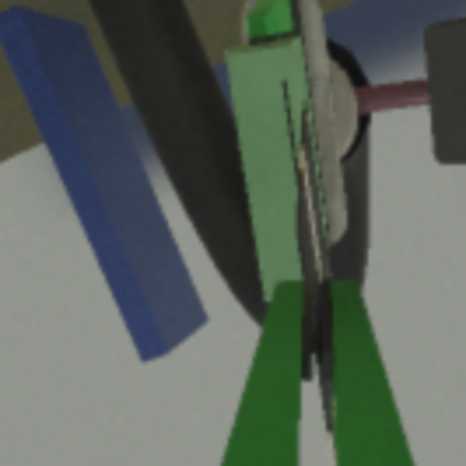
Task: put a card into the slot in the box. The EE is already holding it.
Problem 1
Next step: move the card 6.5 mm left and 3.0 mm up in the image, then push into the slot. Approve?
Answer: No. Swing the card's tail end 9.4° up in the image, pivoting on its leading end. Then make that move, and push it straight in.
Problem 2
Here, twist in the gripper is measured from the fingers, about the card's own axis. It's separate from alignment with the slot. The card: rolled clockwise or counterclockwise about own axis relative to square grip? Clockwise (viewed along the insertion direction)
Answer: Counterclockwise
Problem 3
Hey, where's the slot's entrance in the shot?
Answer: (297, 172)
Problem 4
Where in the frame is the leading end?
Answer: (317, 196)
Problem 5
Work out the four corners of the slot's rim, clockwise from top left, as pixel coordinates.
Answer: (282, 83), (286, 83), (310, 255), (306, 256)
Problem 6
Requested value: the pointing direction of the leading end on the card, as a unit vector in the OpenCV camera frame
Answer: [0.01, -0.48, 0.88]
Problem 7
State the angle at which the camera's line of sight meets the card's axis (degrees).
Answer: 20.9°
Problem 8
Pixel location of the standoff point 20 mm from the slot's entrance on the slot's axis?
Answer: (294, 185)
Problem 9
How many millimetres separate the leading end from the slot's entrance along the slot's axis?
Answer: Can't tell exactly from nearly end-on: probably 11 to 36 mm. A side view would help.
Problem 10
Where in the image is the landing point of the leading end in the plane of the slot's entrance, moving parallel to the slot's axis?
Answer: (318, 182)
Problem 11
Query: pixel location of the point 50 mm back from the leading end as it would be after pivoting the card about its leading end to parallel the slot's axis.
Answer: (314, 242)
